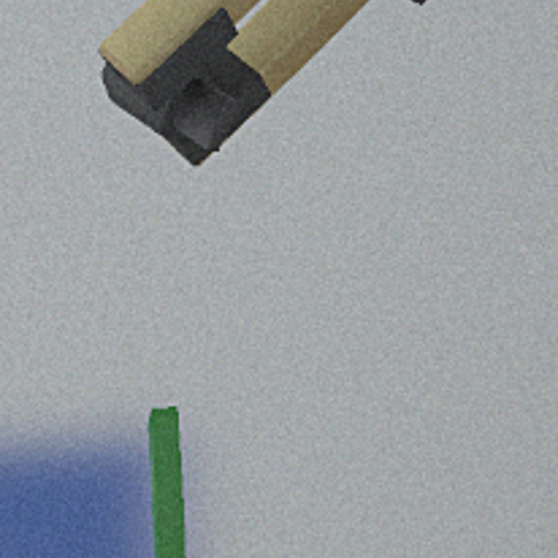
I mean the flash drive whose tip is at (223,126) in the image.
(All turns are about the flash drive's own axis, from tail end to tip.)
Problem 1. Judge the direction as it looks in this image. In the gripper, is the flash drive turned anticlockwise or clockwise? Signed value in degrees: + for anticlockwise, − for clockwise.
29.6
